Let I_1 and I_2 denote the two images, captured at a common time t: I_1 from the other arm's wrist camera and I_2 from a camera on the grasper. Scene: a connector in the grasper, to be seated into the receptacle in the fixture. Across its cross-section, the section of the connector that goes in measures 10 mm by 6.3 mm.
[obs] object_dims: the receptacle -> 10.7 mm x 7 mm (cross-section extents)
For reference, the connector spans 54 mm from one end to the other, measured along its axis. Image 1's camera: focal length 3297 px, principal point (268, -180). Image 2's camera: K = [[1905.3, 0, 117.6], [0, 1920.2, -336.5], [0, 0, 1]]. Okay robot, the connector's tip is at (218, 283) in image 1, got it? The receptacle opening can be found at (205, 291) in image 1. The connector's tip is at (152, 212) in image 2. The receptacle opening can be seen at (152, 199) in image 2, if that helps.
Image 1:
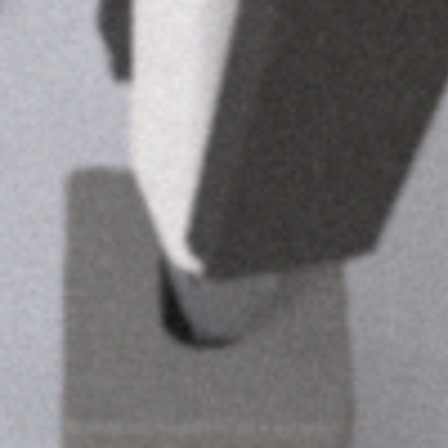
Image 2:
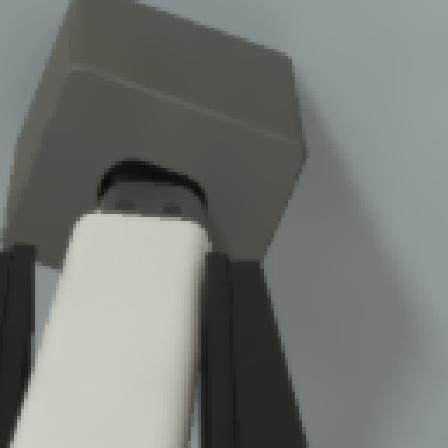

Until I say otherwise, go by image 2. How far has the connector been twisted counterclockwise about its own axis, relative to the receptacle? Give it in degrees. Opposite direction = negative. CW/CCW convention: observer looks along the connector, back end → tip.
+18.1
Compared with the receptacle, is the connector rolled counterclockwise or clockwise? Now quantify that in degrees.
Counterclockwise, 18.1°
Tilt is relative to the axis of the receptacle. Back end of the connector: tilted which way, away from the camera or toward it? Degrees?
Toward the camera, 2.2°
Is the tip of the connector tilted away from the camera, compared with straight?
Yes
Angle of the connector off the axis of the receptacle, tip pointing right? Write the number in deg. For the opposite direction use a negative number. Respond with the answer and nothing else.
+5.1
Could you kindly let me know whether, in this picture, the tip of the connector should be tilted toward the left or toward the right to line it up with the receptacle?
The tip should be tilted toward the left.
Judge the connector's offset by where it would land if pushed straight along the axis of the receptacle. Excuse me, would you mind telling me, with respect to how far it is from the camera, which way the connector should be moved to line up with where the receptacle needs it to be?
Nearer the camera
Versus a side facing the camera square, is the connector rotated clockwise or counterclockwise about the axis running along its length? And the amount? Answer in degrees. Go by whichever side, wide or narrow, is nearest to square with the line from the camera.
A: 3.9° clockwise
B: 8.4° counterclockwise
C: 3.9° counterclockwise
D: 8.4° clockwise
B
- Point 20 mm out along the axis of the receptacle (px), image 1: (215, 110)
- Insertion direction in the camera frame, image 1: [-0.05, 0.73, 0.68]
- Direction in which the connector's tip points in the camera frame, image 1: [-0.05, 0.66, 0.75]
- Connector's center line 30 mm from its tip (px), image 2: (117, 381)
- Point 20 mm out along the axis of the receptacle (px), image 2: (151, 313)
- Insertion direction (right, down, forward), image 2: [0.02, -0.21, 0.98]
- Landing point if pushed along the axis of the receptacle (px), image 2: (152, 209)
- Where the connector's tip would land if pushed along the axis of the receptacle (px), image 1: (218, 288)
